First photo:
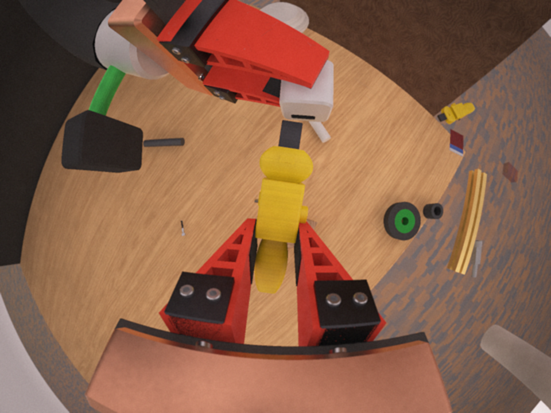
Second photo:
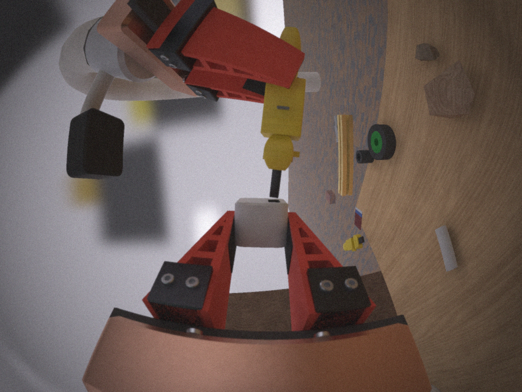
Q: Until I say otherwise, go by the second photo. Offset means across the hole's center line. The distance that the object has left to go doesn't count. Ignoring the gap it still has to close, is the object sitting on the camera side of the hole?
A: Yes
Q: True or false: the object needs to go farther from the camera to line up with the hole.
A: True
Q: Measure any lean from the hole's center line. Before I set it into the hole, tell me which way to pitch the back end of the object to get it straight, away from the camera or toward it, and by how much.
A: Away from the camera by 4.0°
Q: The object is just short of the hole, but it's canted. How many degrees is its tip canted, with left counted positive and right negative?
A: +5.0°
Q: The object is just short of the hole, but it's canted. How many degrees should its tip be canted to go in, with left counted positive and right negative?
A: -5.0°
